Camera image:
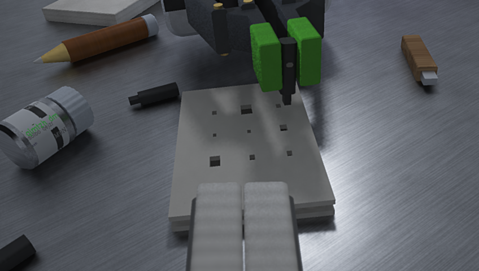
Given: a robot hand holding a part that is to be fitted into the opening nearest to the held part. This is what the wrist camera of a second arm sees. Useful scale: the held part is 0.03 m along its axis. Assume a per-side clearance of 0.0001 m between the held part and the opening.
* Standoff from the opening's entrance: 16 mm
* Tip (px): (286, 102)
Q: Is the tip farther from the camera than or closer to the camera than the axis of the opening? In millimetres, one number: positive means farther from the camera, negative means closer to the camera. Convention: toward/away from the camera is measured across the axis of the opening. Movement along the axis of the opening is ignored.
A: -2
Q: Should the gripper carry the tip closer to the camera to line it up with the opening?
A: No
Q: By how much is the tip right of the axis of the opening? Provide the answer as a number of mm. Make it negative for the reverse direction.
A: 2
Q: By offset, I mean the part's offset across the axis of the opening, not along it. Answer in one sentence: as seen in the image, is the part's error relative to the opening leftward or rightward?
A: Its error is rightward.
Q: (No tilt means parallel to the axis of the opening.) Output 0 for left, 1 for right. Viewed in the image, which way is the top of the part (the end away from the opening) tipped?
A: 1
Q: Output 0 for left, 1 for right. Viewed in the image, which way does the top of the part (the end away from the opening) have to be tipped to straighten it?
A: 0
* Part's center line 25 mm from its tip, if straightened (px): (285, 53)
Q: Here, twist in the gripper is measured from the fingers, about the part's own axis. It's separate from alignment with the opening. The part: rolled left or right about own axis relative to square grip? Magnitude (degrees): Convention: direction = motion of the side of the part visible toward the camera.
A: Hard to tell from this view: somewhere between 23° left and 17° right. A closer look or another angle would help.
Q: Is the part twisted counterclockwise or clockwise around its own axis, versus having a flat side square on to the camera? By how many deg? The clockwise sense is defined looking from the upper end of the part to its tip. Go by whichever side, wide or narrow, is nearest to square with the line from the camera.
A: Unclear from this view: somewhere between 4° counterclockwise and 43° counterclockwise. I'd look again from closer, or from another side.
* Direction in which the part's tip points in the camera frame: [0.04, 0.84, 0.54]
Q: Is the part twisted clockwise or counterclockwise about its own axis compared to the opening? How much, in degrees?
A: Hard to tell from this view: probably between 21° clockwise and 19° counterclockwise. A closer look or another angle would help.
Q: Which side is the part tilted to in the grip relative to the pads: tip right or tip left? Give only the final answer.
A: Left
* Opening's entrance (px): (283, 127)
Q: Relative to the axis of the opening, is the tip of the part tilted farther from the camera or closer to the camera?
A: Closer
